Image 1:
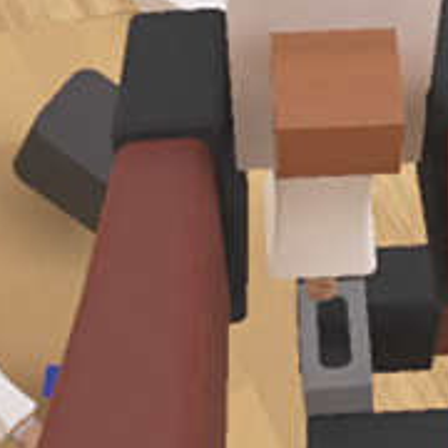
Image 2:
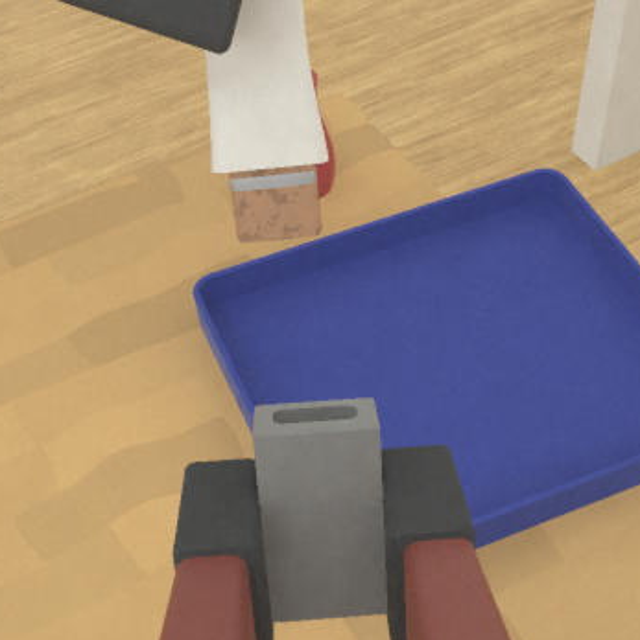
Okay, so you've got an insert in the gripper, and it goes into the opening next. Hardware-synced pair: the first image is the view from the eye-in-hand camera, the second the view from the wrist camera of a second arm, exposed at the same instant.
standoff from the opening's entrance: 19.1 mm
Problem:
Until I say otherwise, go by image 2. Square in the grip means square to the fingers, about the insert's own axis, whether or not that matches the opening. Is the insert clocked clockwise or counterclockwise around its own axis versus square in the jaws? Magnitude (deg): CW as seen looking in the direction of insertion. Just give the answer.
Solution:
0°
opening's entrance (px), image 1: (333, 331)
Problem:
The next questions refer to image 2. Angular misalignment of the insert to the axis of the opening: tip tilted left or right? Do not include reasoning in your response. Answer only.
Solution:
right
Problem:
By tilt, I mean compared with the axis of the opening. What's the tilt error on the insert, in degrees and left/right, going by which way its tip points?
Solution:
2° right
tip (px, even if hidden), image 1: (318, 264)
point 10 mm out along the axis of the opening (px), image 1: (329, 288)
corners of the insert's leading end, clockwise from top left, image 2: (240, 235), (319, 226), (320, 235), (239, 243)
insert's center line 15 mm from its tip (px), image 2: (260, 75)
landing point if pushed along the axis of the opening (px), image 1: (326, 349)
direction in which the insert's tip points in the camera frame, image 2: [0.08, 0.85, 0.52]
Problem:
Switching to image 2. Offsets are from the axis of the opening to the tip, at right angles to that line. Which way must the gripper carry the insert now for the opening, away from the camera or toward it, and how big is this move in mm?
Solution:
Toward the camera, 0.9 mm.
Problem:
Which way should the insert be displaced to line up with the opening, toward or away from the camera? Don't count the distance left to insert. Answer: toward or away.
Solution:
toward
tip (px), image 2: (280, 235)
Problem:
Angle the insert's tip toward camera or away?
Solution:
toward
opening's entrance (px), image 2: (315, 414)
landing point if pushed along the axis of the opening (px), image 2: (294, 412)
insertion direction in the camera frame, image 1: [0.03, 0.62, 0.79]
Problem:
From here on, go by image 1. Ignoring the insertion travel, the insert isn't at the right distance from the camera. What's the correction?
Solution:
Move it farther from the camera.
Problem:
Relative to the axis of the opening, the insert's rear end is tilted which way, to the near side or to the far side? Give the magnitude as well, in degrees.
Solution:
near side, 2°
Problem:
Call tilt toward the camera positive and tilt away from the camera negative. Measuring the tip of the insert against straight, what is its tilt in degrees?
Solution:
-2°
